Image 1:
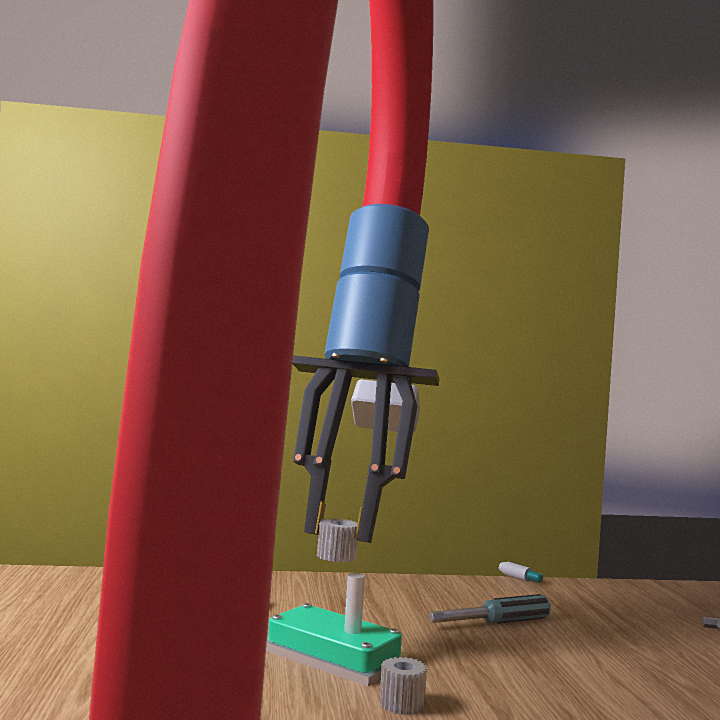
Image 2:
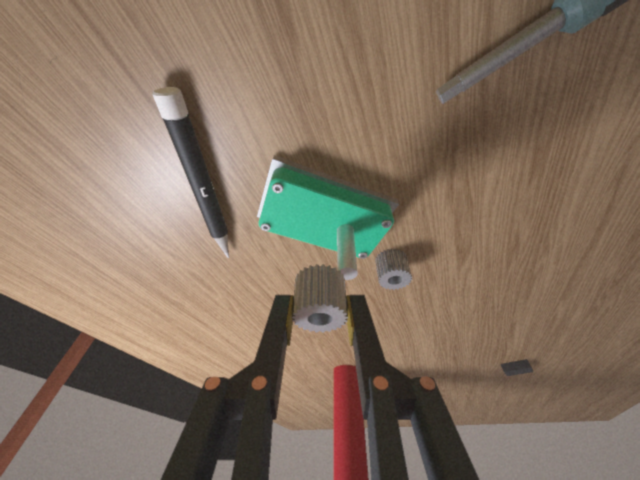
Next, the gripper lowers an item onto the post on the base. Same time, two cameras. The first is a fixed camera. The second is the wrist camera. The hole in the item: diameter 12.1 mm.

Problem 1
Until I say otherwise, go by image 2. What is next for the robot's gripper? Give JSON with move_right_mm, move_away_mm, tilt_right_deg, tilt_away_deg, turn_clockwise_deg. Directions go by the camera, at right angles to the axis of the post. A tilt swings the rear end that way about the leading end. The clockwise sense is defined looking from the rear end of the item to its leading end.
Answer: {"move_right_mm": 15.4, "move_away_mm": 6.2, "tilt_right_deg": -2, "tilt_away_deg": 0, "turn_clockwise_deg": 0}
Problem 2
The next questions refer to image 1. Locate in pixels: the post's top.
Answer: (356, 575)
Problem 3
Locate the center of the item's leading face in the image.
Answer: (336, 556)
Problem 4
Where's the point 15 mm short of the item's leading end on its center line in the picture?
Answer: (338, 534)
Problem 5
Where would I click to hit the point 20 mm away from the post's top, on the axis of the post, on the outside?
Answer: (358, 545)
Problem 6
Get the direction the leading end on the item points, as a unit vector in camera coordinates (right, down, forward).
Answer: [-0.09, 1.00, 0.03]
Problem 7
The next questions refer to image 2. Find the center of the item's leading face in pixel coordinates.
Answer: (320, 280)
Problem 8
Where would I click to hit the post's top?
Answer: (347, 273)
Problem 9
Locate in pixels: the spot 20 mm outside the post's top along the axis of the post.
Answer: (349, 304)
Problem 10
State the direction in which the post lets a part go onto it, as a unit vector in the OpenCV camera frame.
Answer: [0.04, -0.70, 0.71]
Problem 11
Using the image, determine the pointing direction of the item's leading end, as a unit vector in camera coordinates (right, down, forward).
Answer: [0.00, -0.70, 0.72]
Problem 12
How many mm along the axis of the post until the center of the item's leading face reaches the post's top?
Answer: 9.1 mm
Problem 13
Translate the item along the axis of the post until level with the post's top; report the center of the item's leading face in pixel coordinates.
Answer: (320, 267)
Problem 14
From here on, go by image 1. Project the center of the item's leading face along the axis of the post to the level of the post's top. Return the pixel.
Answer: (335, 570)
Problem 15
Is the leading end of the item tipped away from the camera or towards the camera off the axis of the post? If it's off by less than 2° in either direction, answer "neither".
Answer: neither
